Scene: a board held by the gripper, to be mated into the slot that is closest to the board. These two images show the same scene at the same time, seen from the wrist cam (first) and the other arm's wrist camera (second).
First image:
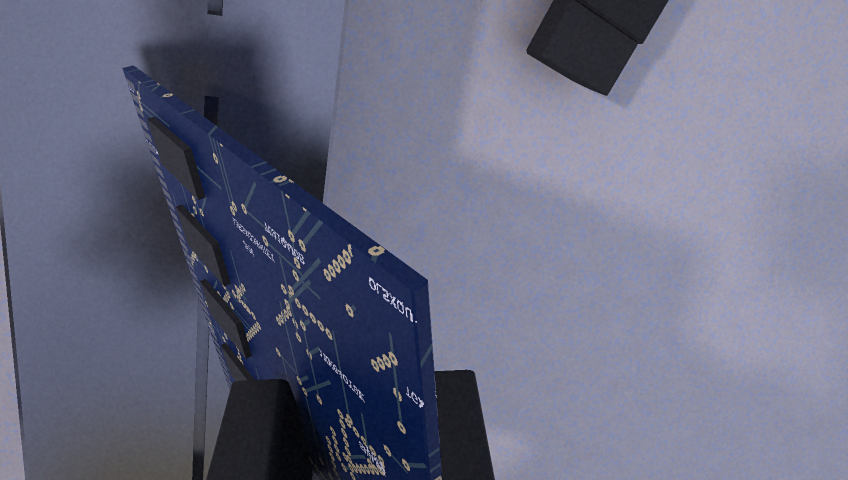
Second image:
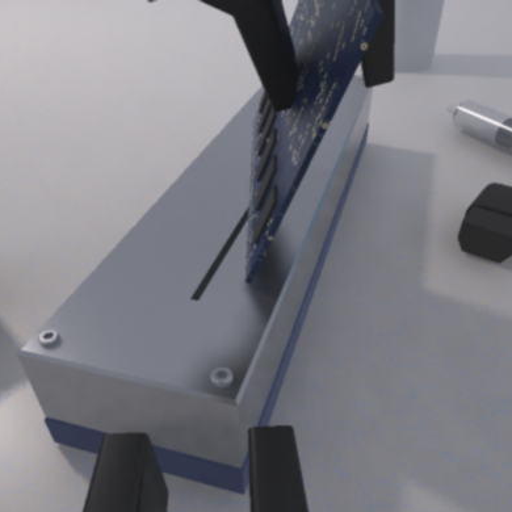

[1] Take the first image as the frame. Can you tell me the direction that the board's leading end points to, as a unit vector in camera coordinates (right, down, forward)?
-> [-0.62, -0.40, 0.67]

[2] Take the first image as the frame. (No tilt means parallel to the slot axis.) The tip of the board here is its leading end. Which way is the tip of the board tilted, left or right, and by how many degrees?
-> Left, 21 degrees

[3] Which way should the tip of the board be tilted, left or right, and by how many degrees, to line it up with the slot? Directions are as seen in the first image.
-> Right, 21 degrees

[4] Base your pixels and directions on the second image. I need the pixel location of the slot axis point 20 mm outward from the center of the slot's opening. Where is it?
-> (244, 156)

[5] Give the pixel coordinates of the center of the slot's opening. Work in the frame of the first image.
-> (203, 318)

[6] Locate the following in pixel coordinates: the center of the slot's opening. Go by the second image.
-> (245, 216)

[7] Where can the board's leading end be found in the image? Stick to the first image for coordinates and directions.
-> (203, 297)

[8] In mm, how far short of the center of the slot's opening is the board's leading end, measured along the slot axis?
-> 5.5 mm

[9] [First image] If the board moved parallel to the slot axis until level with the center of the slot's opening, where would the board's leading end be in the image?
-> (203, 283)

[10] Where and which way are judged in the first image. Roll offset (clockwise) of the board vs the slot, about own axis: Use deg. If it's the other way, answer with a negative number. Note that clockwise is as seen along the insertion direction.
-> -17

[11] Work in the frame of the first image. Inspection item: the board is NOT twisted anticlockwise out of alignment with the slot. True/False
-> False

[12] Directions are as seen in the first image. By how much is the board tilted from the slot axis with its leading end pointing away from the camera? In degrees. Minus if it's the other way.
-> -1

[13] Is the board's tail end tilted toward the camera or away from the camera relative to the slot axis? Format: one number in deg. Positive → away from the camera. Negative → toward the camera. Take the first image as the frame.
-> 1

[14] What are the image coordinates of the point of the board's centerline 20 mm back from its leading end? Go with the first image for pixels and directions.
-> (250, 356)

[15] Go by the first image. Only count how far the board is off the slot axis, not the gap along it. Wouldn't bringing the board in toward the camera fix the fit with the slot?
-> No

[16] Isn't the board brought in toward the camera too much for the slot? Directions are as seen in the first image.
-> Yes

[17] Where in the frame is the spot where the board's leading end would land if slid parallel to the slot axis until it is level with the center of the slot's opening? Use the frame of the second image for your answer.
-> (252, 205)

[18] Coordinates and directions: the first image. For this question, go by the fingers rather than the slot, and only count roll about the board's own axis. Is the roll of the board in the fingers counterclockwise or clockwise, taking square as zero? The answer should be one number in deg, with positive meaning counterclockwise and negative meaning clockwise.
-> 2

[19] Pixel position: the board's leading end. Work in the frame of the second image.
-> (251, 189)

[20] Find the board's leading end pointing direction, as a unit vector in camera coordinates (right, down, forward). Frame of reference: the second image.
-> [-0.34, 0.62, 0.71]

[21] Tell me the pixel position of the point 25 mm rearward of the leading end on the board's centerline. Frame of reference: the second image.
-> (280, 120)

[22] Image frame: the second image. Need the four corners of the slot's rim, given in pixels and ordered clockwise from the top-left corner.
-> (276, 161), (282, 162), (200, 297), (192, 296)

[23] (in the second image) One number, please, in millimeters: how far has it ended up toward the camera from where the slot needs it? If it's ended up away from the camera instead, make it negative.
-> -7.4 mm

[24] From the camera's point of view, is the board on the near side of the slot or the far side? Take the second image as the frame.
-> The far side.
